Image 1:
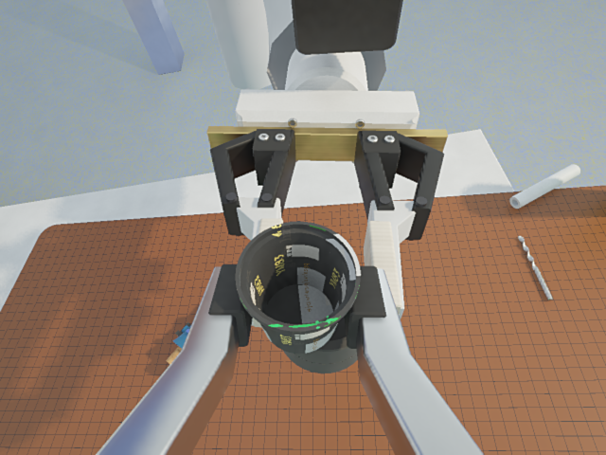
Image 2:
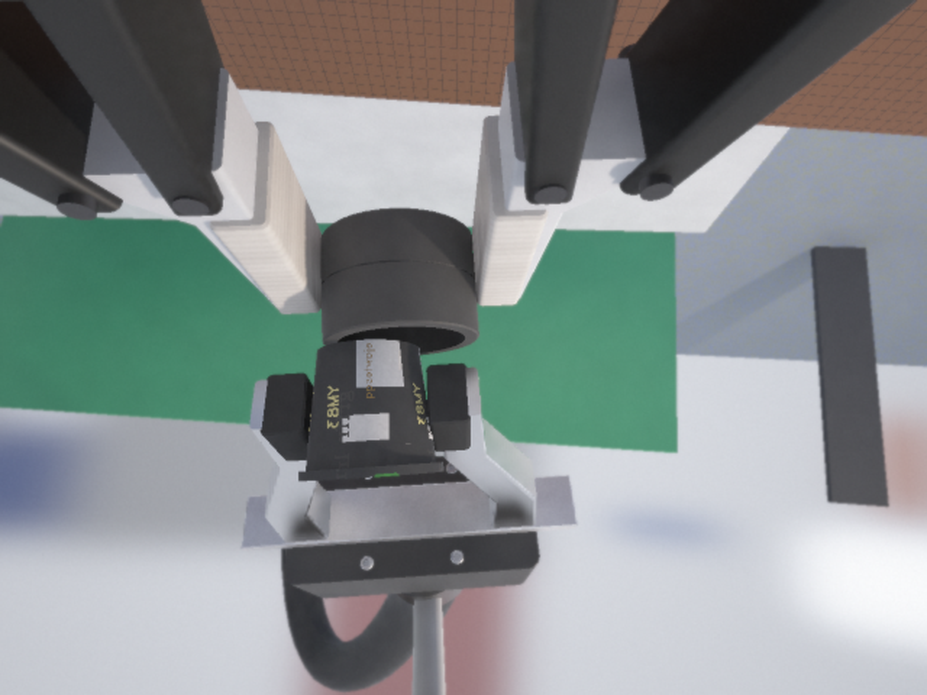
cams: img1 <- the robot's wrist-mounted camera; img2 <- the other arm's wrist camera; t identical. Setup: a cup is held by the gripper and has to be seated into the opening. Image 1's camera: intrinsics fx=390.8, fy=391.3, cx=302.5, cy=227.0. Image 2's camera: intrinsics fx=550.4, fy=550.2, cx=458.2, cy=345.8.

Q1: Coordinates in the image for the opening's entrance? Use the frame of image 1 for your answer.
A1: (325, 298)

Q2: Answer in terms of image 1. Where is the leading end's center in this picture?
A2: (299, 316)

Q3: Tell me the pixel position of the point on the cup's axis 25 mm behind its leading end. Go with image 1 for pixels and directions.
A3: (298, 277)

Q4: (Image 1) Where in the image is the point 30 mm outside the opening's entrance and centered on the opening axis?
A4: (330, 247)

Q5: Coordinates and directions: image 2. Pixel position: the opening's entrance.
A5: (402, 342)

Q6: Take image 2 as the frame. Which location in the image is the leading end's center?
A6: (368, 350)

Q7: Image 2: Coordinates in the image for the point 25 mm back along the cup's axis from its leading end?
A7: (372, 460)

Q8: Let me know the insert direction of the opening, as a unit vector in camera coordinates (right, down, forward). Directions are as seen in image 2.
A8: [-0.06, -0.98, 0.20]

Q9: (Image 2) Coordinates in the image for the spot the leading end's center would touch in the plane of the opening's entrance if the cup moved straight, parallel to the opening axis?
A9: (368, 350)

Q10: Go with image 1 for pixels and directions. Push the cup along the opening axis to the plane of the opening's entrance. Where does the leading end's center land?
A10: (299, 316)

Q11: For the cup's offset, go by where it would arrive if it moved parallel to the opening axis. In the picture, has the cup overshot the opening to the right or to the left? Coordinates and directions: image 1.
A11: It has overshot to the left.

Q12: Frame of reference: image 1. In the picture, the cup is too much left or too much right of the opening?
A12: Too much left

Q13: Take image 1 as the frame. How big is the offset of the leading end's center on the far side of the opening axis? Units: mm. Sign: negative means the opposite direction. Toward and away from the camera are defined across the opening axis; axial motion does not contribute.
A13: -6.7

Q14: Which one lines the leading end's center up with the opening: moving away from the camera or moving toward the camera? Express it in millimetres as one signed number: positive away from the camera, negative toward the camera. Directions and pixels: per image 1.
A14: 6.7
